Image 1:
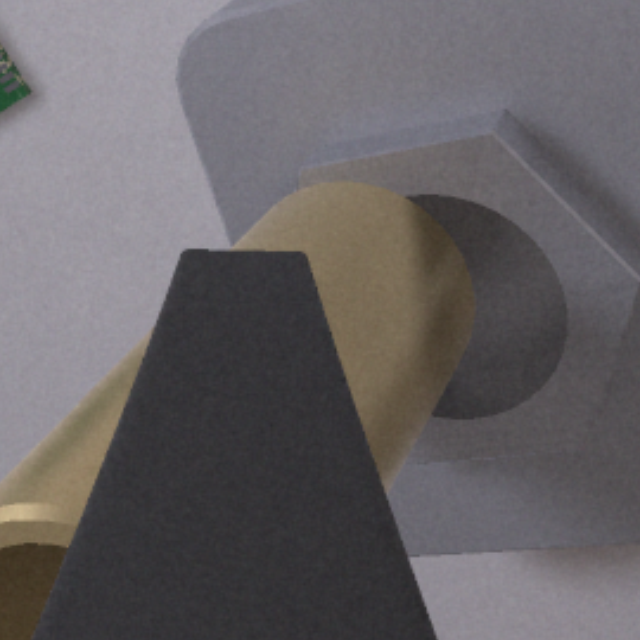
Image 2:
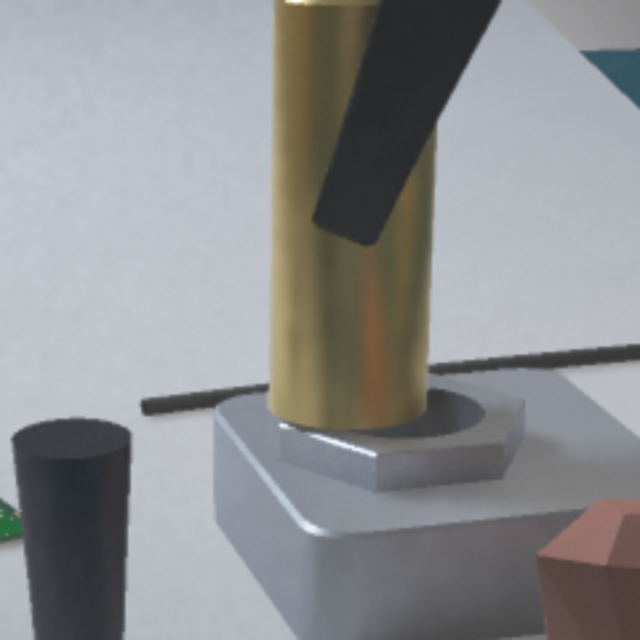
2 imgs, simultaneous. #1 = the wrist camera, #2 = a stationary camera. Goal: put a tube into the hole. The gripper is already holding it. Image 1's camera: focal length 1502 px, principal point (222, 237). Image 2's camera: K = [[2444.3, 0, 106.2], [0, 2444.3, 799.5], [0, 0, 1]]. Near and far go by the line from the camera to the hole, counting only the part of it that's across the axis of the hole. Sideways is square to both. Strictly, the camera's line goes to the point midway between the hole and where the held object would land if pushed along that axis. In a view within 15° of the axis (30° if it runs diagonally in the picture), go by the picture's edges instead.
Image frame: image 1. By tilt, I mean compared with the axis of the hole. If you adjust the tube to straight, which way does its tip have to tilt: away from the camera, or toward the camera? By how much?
Toward the camera, 2.4 degrees
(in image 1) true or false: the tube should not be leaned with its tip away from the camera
true
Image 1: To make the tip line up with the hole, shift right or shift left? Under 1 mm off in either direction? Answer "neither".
right
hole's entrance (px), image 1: (441, 310)
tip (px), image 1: (355, 295)
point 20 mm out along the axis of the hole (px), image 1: (405, 373)
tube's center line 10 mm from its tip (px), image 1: (335, 322)
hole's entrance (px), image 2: (404, 411)
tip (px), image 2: (347, 406)
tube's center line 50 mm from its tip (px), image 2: (352, 192)
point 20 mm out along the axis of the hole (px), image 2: (406, 329)
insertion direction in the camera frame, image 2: [0.03, 0.88, 0.47]
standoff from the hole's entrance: 1 mm
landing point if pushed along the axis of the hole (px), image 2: (347, 410)
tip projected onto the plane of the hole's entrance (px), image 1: (357, 293)
